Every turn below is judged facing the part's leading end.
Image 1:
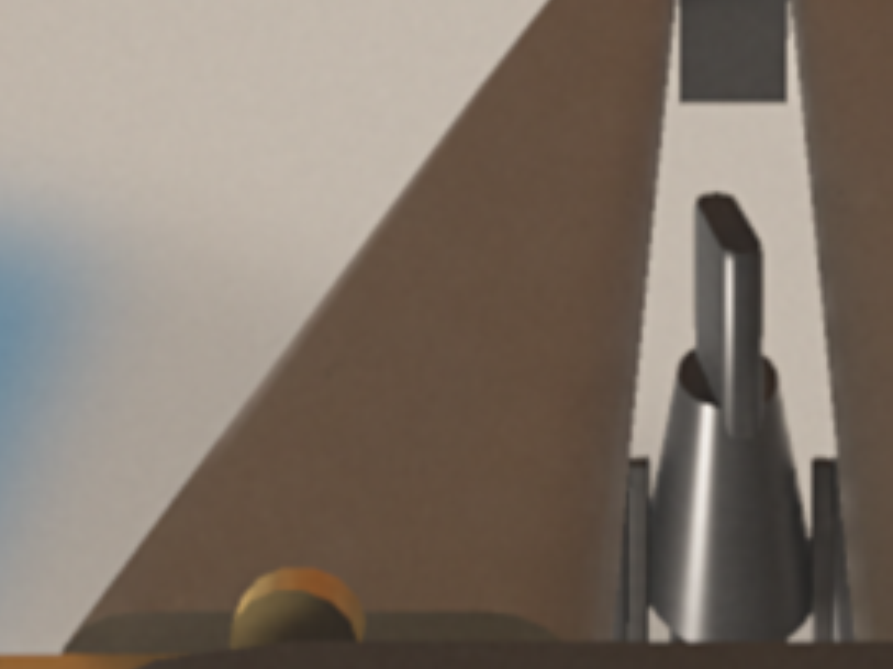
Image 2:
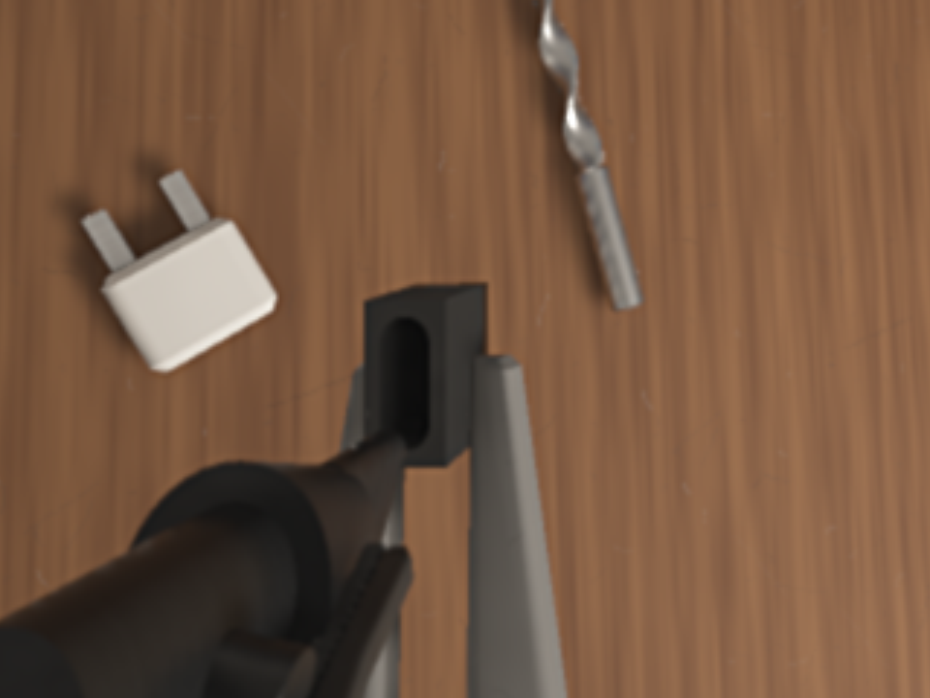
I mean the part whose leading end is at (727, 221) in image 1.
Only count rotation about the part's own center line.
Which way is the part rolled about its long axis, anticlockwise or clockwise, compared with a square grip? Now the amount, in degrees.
anticlockwise, 14°
